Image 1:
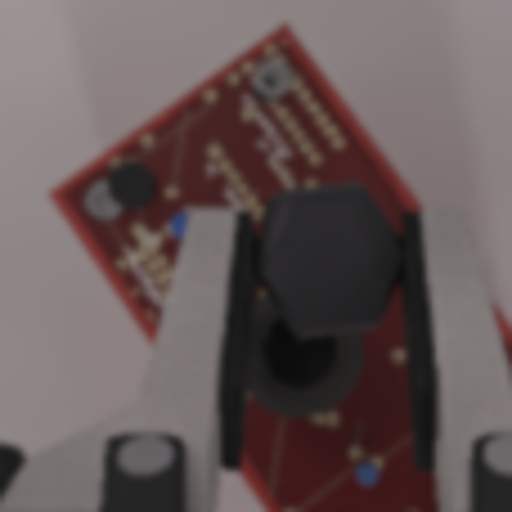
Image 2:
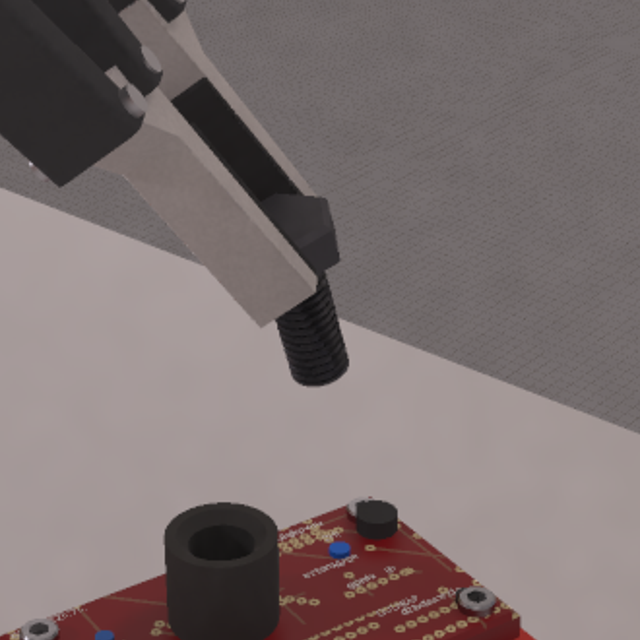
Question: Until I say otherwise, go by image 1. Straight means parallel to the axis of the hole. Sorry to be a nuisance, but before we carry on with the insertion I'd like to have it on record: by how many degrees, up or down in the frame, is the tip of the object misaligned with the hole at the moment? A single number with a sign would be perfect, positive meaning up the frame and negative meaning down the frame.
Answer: +12°
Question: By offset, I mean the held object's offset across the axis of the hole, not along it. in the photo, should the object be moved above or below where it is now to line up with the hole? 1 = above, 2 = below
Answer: 2
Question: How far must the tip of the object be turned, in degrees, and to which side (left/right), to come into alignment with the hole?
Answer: 9 degrees, right
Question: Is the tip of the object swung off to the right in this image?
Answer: No.
